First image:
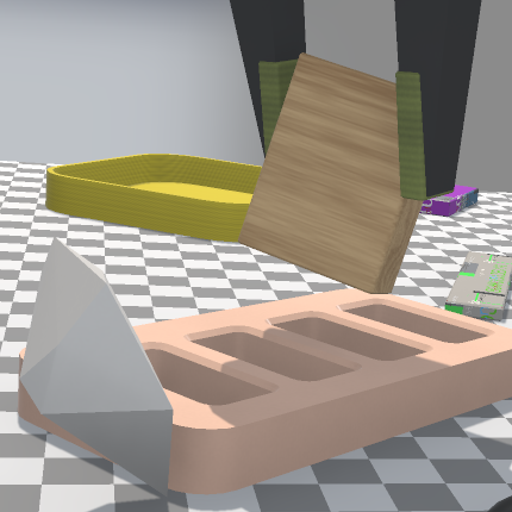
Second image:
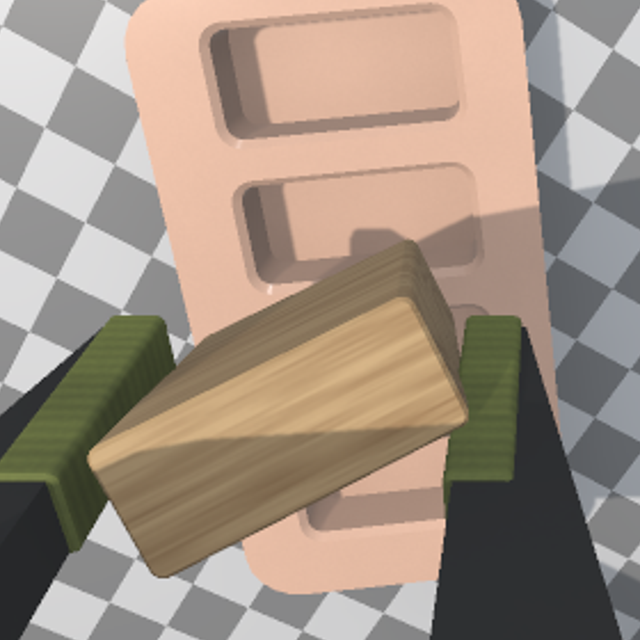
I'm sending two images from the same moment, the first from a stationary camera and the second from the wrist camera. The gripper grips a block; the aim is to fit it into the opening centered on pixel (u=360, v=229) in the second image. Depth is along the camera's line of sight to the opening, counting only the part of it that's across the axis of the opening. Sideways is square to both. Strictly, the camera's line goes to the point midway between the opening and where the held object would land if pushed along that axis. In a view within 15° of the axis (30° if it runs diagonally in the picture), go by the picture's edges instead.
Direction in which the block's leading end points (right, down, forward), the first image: [-0.33, 0.94, 0.10]
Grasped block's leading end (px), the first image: x=314, y=268
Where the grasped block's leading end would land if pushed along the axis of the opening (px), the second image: x=348, y=285
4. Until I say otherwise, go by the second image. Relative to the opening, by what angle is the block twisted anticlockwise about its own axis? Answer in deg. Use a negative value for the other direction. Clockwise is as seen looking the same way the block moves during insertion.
19
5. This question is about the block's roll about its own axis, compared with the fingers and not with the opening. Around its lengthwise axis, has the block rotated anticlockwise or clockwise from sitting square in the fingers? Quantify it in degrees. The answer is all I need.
25° anticlockwise
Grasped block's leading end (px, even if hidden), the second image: x=330, y=331
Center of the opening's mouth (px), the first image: x=347, y=334
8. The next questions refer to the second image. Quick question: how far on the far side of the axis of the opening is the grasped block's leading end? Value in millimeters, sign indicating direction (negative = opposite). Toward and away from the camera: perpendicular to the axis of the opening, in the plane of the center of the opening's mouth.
12.3
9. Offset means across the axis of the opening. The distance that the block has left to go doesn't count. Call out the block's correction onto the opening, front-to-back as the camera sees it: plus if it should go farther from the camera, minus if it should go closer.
-12.3 mm
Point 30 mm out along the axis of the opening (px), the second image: x=332, y=295
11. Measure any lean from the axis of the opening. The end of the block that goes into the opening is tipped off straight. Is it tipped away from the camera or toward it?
away
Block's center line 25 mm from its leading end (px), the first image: x=344, y=181
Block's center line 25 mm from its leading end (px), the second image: x=313, y=369
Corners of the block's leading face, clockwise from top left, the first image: x=237, y=242, x=262, y=244, x=390, y=293, x=370, y=294
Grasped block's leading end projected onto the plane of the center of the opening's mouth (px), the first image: x=308, y=336
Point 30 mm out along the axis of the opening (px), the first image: x=357, y=230
